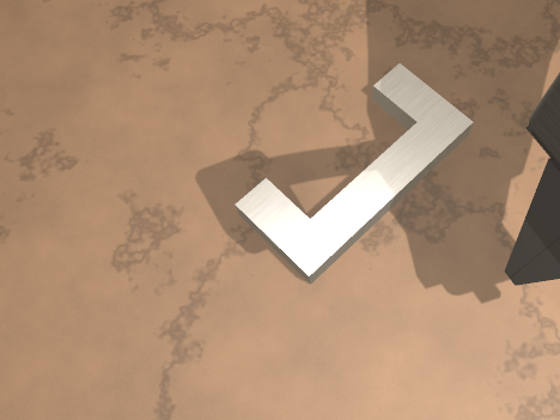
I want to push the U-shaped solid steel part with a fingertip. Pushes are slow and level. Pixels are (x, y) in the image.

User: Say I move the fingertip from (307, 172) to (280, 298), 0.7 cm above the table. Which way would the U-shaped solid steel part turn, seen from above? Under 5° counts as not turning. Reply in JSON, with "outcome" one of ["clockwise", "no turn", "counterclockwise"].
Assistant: {"outcome": "counterclockwise"}
